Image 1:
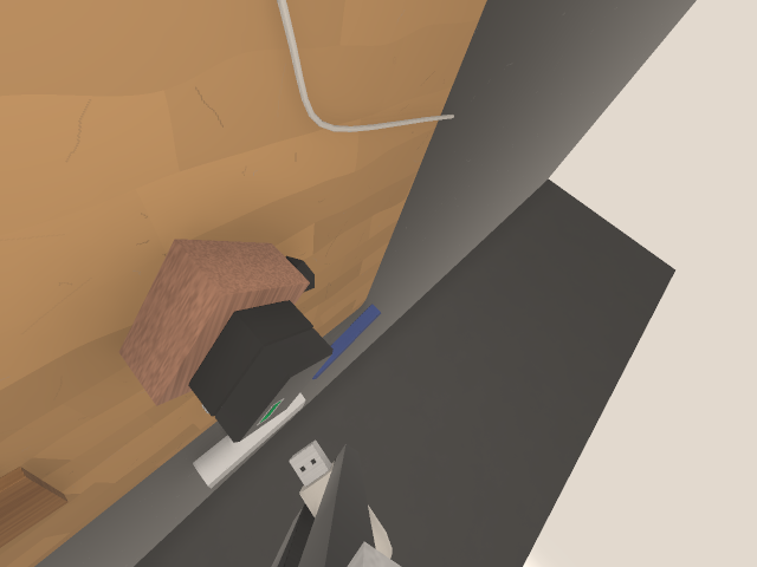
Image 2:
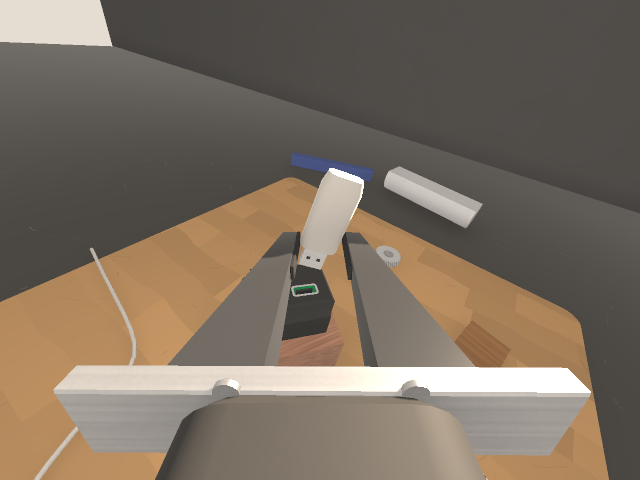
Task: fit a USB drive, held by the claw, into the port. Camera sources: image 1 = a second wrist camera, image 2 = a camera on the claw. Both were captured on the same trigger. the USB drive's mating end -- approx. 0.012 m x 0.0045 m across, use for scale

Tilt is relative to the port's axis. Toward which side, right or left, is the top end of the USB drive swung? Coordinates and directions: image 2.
right

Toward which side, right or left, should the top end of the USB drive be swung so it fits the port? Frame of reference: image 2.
left

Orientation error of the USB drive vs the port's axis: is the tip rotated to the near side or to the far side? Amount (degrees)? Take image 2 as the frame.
Near side, 7°

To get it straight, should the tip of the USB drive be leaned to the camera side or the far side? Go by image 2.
Lean it 7° to the far side.

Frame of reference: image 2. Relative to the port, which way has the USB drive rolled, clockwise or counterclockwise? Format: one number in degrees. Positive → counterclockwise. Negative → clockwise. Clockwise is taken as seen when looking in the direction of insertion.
-17

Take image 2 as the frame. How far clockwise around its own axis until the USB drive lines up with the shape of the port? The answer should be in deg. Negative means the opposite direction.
-17

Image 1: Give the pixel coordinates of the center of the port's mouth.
[270, 411]

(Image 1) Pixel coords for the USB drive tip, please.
[302, 450]

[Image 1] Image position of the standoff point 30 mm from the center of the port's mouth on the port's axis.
[317, 470]

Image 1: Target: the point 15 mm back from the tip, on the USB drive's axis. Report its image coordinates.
[323, 482]

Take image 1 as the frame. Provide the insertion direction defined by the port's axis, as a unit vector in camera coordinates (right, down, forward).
[-0.70, -0.67, 0.23]

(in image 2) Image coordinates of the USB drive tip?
[309, 264]

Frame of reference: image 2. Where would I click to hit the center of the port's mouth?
[304, 289]

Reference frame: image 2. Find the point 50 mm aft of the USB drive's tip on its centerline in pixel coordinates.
[346, 176]

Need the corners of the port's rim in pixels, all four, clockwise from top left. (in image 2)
[293, 287], [314, 285], [316, 292], [295, 295]

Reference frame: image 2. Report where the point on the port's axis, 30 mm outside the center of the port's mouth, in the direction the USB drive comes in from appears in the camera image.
[312, 251]

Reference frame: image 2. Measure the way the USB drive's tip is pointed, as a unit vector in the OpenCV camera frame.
[-0.33, 0.79, 0.51]

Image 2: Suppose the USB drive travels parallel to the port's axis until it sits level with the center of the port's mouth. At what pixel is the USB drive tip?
[304, 289]

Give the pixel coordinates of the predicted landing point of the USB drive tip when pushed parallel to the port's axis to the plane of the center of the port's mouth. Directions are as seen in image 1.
[271, 411]
